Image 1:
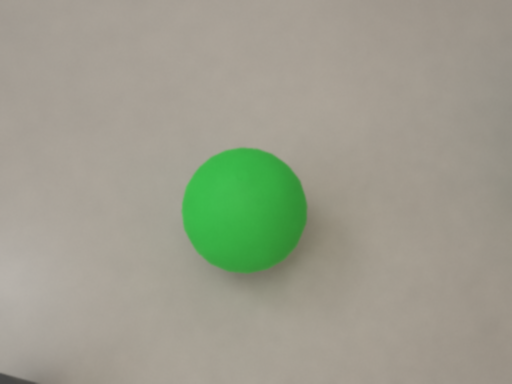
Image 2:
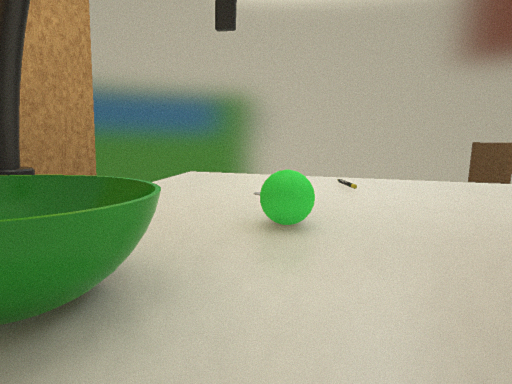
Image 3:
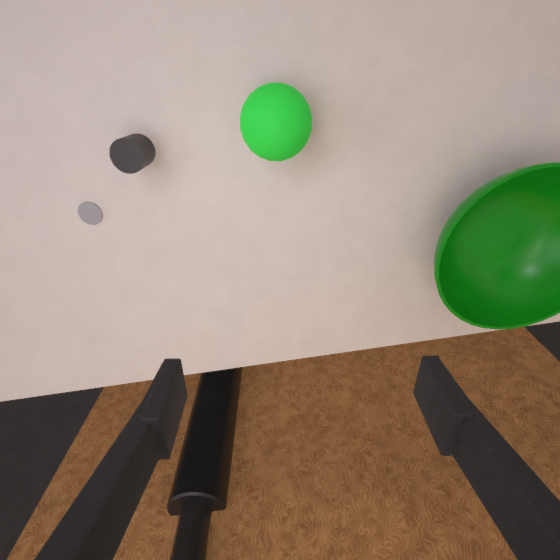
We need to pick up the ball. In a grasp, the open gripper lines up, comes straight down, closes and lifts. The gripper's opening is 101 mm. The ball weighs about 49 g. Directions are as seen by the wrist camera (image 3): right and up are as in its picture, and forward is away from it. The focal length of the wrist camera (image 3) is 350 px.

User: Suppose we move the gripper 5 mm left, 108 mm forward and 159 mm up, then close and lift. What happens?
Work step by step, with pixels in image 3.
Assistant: Open fingertips: (217, 123) and (353, 122)
Their height above the table: 27 mm
Way in: clear.
The fingers overlap it by 26 mm from their tips.
Width at the pads: 53 mm
Once gripped, the pads press on it head-on.
Weight: about 49 g
Center of mass: (276, 123), 1 mm horizontally from the middle of where it's gripped
The pads can hold that.
Answer: It's held firmly, and lifts cleanly.

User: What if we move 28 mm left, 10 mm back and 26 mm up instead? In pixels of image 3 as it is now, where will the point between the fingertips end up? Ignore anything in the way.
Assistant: (232, 319)

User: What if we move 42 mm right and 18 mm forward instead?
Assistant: (384, 366)
